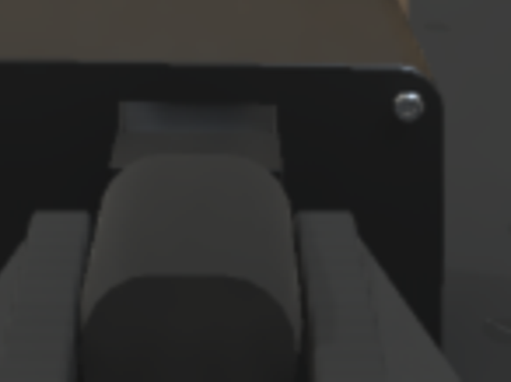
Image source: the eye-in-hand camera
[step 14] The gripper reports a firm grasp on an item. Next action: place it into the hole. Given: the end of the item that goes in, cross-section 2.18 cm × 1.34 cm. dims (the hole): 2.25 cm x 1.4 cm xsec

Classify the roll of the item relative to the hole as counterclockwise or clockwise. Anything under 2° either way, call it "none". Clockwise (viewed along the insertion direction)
none
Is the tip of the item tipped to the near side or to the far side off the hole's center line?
Far side
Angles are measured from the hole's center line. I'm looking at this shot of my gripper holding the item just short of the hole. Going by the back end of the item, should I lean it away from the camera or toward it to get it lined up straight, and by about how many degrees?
Away from the camera, 2°
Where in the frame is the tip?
[197, 181]
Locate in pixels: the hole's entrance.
[197, 152]
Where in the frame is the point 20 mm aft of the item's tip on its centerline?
[193, 253]
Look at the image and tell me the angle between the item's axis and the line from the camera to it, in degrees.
23
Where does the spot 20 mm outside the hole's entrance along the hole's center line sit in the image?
[196, 223]
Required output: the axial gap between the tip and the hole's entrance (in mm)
8.5
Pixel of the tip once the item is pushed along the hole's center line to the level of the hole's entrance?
[198, 153]
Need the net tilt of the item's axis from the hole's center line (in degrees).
2
